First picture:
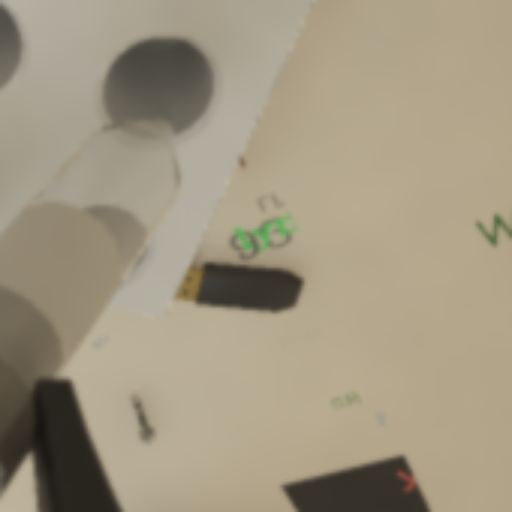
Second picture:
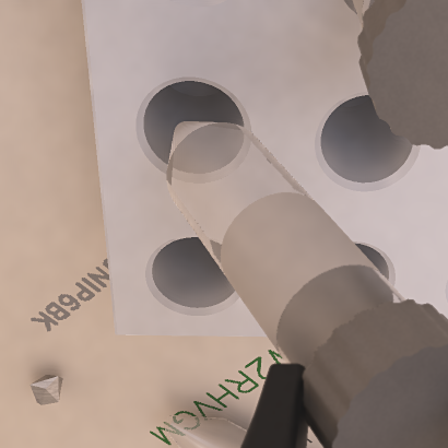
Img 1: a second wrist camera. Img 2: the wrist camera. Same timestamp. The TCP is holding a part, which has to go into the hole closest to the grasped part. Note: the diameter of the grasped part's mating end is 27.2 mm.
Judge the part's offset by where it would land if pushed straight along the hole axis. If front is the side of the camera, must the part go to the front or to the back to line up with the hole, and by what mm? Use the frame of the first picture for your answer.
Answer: To the front, 5.2 mm.
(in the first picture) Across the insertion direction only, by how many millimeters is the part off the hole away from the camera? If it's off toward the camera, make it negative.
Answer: +5.2 mm
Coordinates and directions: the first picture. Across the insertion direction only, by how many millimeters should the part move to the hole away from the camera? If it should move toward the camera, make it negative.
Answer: -5.2 mm
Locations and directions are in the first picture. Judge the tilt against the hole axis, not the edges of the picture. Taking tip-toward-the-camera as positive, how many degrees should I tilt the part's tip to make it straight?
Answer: 5 degrees
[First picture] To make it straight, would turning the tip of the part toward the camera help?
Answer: Yes
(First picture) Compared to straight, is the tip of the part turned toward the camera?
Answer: No
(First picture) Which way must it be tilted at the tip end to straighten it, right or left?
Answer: left
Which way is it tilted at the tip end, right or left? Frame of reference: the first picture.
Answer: right
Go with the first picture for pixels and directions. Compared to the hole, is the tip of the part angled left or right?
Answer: Right.
